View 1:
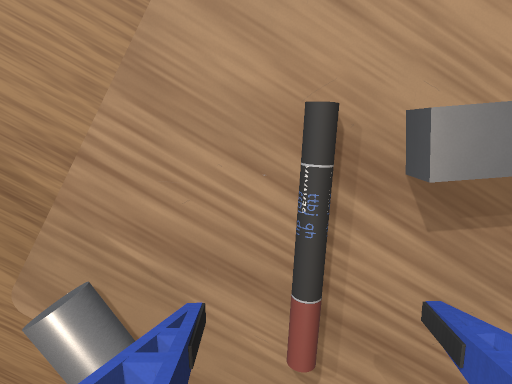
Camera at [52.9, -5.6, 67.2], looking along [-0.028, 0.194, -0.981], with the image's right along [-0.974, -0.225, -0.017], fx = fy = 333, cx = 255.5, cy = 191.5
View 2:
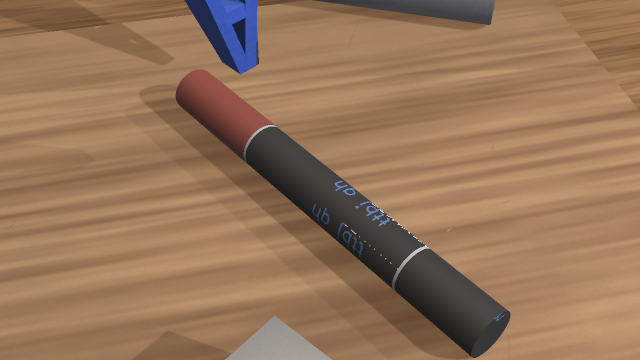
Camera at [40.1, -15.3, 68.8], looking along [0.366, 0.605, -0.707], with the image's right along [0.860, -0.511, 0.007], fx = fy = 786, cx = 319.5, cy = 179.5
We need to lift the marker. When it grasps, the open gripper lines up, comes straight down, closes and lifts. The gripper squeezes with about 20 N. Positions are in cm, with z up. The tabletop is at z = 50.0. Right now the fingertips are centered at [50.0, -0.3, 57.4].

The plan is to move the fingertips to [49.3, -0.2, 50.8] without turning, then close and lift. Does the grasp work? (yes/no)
yes

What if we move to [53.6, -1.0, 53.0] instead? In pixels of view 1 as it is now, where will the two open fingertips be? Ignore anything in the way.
[146, 226] and [300, 224]

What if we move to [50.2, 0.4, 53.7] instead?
[213, 278] and [371, 276]

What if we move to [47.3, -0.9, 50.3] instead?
[280, 238] and [411, 237]

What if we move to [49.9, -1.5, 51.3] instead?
[233, 222] and [372, 220]

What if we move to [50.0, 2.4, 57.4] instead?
[190, 382] and [395, 381]

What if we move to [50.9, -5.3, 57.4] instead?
[209, 153] and [447, 149]

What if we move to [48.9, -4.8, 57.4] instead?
[270, 185] and [505, 182]
